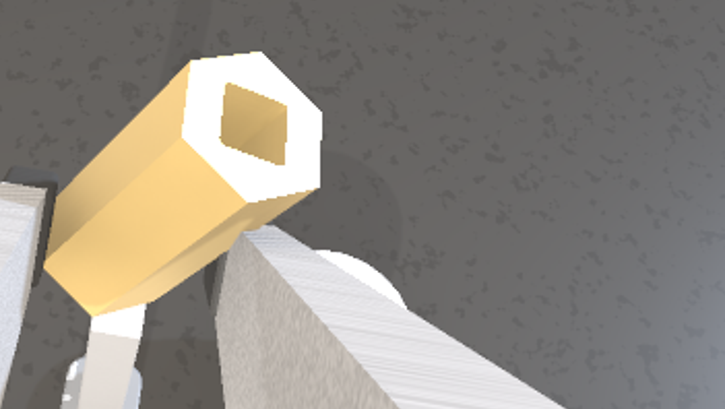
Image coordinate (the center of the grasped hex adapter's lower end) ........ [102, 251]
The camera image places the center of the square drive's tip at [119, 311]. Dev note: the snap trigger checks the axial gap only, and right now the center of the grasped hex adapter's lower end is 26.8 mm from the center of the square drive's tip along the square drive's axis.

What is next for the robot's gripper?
Swing the grasped hex adapter's top 21° to the left, pivoting on its bottom. Shift the grasped hex adapter 4.8 mm to the right and 2.1 mm away from the viewer. Then push it straight on.
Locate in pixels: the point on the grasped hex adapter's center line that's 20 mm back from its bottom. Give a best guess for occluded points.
[156, 205]
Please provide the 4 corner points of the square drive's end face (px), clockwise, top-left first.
[98, 283], [147, 292], [140, 339], [89, 330]
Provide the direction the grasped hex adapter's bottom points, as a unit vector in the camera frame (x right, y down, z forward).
[-0.43, 0.46, 0.78]
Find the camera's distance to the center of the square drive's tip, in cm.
20.9 cm
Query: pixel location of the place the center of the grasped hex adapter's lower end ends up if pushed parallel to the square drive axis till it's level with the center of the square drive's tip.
[92, 317]
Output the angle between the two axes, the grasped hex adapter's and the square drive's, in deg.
21°
